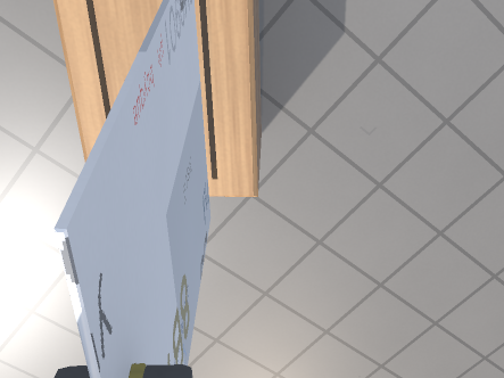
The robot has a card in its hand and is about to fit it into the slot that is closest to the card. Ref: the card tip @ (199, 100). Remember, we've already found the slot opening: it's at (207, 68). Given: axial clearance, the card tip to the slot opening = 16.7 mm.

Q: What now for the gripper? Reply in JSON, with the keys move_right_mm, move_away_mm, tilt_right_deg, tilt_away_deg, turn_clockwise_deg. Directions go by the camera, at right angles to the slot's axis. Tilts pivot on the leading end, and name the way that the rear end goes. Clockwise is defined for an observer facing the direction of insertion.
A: {"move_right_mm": 0.0, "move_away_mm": 0.0, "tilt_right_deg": 0, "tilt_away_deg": 0, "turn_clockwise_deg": 0}
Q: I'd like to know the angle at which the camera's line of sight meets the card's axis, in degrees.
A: 24
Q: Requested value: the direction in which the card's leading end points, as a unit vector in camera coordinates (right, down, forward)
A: [-0.07, -0.61, 0.79]
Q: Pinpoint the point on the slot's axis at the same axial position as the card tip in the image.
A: (199, 100)
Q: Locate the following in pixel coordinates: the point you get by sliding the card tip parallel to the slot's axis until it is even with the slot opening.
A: (207, 68)
